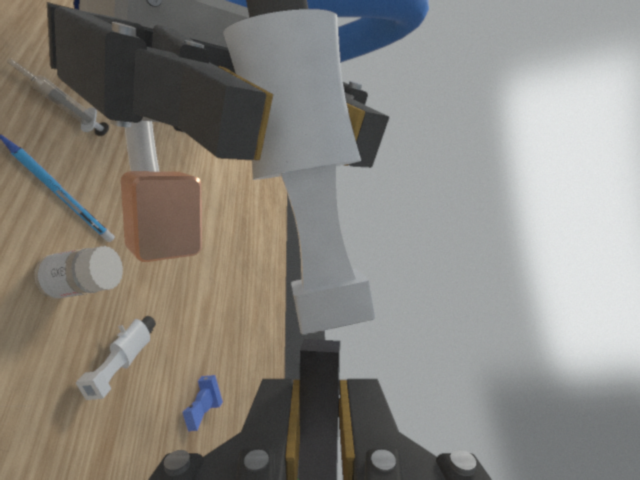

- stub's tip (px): (320, 345)
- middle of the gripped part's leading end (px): (334, 317)
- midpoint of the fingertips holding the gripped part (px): (313, 134)
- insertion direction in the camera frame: [-0.01, 0.99, 0.14]
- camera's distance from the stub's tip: 10.0 cm
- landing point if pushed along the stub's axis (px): (333, 343)
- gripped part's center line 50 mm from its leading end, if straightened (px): (338, 116)
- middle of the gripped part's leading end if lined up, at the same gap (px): (321, 319)
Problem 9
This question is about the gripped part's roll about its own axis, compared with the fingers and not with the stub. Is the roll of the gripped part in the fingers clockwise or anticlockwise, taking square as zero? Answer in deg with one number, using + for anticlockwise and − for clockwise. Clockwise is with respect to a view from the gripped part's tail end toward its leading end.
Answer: -32
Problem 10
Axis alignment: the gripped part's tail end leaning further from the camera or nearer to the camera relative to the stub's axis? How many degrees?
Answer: further, 1 degree
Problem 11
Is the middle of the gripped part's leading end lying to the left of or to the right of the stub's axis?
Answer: right
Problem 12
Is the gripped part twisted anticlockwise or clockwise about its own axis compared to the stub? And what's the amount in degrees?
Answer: anticlockwise, 12 degrees
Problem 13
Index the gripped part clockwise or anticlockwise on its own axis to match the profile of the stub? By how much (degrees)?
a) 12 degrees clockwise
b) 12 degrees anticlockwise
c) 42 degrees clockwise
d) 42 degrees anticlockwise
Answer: a
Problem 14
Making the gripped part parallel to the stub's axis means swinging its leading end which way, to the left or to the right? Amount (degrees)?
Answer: left, 11 degrees
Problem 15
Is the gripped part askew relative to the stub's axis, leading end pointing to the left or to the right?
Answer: right
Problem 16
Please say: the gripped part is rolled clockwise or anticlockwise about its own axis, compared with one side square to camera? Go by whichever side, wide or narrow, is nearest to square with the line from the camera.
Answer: anticlockwise
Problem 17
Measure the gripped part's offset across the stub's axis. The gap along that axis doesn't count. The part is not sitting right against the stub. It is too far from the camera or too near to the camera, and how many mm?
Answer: Too far from the camera, by 1.6 mm.
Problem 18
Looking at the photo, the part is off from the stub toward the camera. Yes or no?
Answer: No
